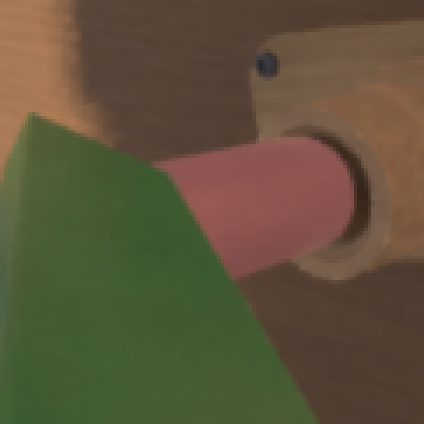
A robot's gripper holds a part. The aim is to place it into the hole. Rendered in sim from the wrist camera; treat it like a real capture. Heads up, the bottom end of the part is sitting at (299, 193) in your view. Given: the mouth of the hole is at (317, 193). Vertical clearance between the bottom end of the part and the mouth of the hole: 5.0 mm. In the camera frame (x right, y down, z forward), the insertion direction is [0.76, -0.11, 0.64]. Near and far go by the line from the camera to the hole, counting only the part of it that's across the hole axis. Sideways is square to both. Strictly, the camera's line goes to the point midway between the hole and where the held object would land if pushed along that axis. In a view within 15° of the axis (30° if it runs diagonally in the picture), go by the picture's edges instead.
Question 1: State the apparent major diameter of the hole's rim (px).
117 px
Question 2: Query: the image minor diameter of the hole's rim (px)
86 px
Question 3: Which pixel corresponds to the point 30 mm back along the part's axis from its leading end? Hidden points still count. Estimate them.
(217, 215)
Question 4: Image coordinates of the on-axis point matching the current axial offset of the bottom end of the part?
(297, 201)
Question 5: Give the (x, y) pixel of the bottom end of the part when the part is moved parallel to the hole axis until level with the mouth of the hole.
(320, 185)
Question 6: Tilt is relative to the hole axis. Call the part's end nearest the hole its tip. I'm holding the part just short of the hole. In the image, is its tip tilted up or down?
Down
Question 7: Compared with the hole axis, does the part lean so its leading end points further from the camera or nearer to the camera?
Further
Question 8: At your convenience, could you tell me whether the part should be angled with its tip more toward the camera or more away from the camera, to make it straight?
Toward
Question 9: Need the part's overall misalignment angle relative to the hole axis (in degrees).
19°
